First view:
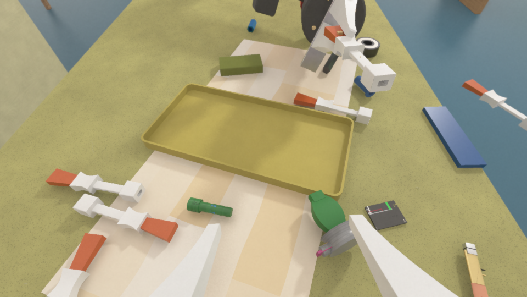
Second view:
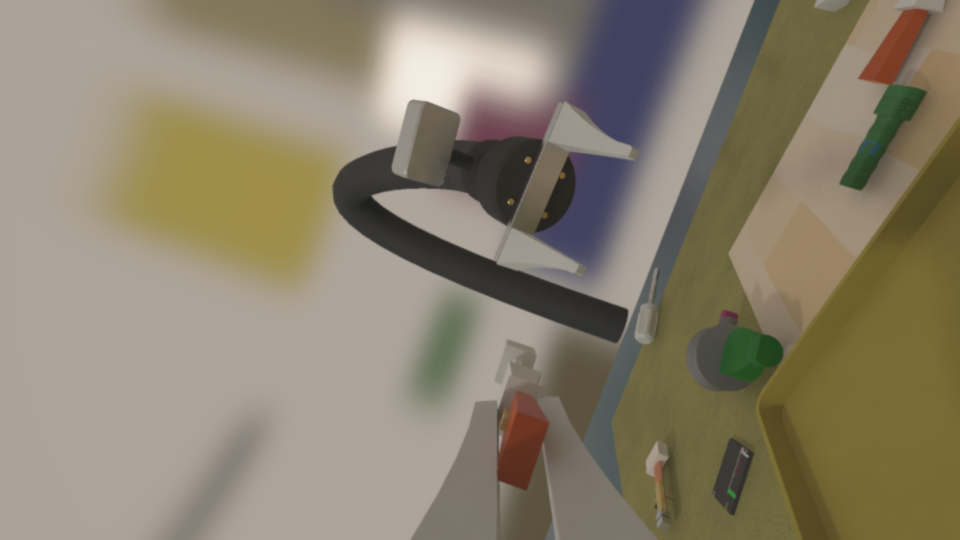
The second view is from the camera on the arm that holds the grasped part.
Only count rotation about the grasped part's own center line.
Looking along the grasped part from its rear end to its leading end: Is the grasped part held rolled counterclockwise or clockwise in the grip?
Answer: clockwise
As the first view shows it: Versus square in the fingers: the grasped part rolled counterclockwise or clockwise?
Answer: counterclockwise
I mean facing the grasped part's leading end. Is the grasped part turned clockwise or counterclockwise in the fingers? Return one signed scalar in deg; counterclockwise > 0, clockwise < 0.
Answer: +23
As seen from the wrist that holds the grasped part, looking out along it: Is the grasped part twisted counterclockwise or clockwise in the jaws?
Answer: clockwise
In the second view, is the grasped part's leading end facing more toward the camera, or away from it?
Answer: away
